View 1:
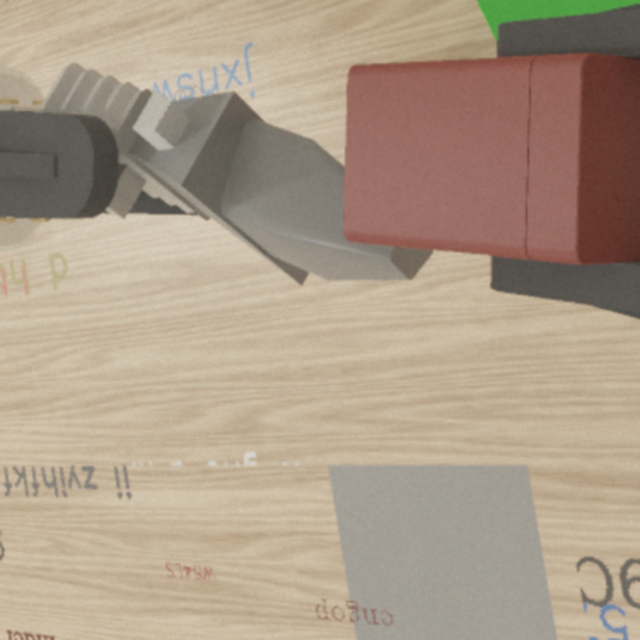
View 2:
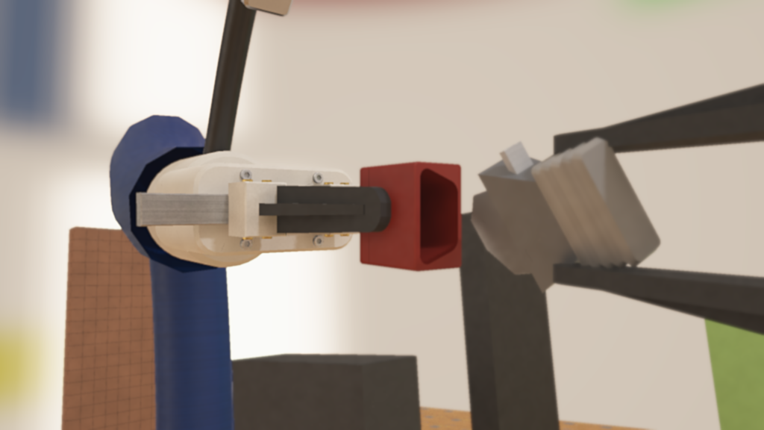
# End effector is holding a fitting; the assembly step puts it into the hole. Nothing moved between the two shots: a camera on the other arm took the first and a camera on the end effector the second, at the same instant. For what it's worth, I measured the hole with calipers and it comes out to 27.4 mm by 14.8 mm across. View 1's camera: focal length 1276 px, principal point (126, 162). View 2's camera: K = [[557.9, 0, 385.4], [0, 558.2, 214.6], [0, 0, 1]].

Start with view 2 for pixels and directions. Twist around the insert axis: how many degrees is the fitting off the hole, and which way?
27°, counterclockwise

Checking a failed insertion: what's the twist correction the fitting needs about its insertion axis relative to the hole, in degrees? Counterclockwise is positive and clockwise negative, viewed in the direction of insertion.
-27°

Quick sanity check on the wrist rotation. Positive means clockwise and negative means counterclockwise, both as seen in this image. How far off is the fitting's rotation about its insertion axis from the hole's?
-27°

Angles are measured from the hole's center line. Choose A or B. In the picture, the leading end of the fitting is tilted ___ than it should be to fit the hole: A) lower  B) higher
A

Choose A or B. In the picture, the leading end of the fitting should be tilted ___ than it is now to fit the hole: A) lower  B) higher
B

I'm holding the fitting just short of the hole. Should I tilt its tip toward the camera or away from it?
Toward the camera.

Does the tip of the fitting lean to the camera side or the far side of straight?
It leans to the far side, by 16°.

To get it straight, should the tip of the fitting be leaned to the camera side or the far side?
Lean it 16° to the camera side.

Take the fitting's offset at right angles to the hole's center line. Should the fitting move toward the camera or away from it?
toward

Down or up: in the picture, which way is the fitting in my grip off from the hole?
down
